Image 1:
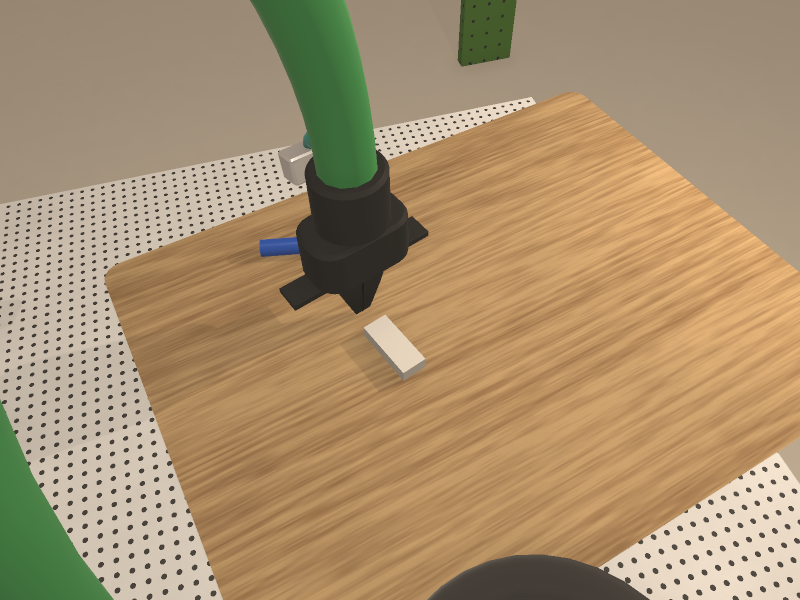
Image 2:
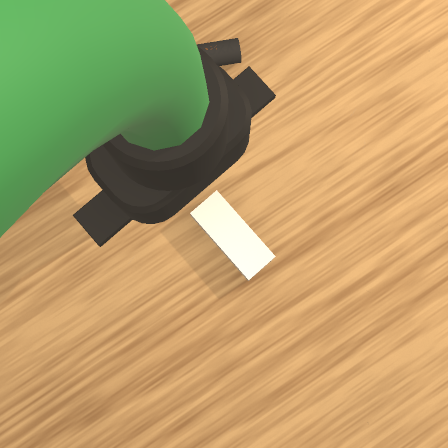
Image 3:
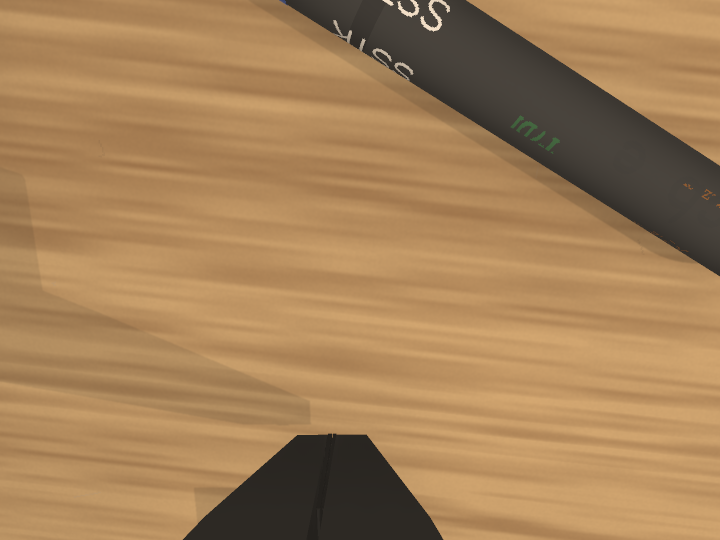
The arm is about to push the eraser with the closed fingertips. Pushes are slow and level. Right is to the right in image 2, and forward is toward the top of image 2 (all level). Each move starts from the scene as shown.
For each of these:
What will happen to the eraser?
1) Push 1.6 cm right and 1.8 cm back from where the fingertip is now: It slides along with almost no turn.
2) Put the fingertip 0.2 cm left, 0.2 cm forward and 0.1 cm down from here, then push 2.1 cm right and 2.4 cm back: It slides along with almost no turn.
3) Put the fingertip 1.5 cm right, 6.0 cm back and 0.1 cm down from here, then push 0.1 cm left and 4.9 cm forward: It slides, and turns clockwise by about 30° (seen from above).
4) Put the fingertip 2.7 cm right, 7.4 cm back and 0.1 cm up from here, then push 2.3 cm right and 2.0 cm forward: It slides, and turns counterclockwise by about 30° (seen from above).
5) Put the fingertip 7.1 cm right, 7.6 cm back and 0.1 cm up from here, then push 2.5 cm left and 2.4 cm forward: It slides along with almost no turn.
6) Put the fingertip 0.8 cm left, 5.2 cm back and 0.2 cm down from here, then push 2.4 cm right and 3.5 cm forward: It slides, and turns clockwise by about 35° (seen from above).
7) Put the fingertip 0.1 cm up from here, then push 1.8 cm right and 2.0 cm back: It slides along with almost no turn.
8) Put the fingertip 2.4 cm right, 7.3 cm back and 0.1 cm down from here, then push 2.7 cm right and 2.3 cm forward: It slides, and turns counterclockwise by about 40° (seen from above).
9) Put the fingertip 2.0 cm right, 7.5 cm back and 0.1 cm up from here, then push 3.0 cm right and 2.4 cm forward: It slides, and turns counterclockwise by about 35° (seen from above).
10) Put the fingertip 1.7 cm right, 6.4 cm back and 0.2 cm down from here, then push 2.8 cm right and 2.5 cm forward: It slides, and turns counterclockwise by about 50° (seen from above).
